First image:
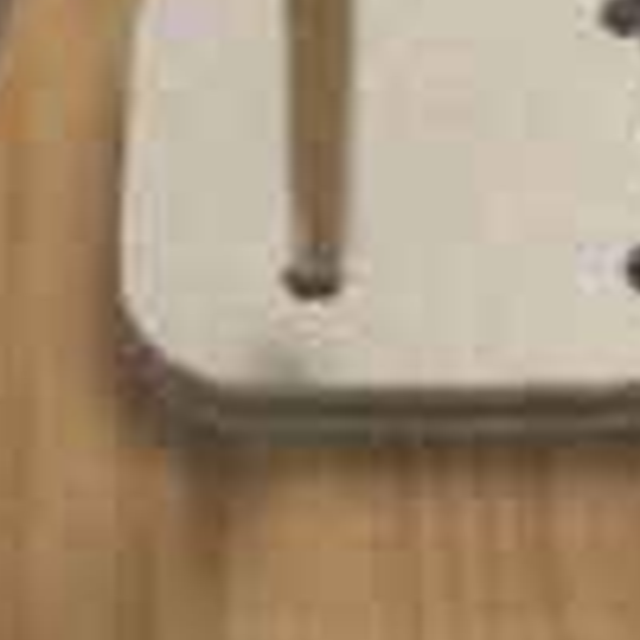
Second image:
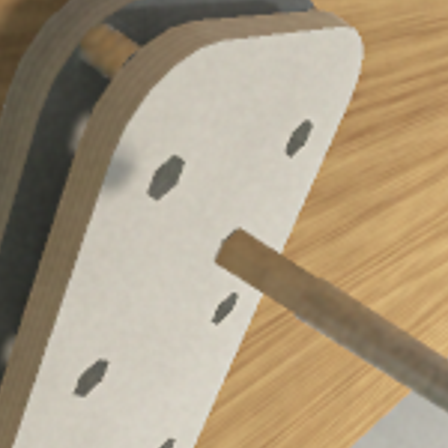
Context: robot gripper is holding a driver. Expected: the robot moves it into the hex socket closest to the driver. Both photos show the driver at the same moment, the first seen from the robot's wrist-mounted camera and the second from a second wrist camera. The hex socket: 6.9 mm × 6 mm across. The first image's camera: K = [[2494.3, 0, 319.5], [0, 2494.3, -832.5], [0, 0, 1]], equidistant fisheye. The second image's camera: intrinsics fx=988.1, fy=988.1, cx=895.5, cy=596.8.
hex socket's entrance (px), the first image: [314, 275]
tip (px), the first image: [320, 259]
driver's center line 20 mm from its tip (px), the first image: [320, 138]
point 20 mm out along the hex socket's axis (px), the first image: [313, 160]
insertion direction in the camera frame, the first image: [0.00, 0.84, 0.54]
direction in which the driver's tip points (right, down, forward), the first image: [0.00, 0.84, 0.54]
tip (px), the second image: [228, 245]
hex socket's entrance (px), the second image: [166, 177]
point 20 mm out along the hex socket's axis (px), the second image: [326, 281]
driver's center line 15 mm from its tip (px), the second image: [347, 321]
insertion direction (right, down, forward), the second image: [-0.78, -0.52, -0.34]
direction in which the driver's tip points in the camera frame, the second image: [-0.78, -0.52, -0.34]
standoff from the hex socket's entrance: 10 mm
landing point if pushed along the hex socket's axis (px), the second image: [140, 189]
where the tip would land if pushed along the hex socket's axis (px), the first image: [320, 316]

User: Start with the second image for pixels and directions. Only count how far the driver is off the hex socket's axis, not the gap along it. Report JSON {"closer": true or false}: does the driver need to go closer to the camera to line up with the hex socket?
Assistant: {"closer": false}

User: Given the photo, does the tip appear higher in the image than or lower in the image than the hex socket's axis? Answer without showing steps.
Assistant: lower
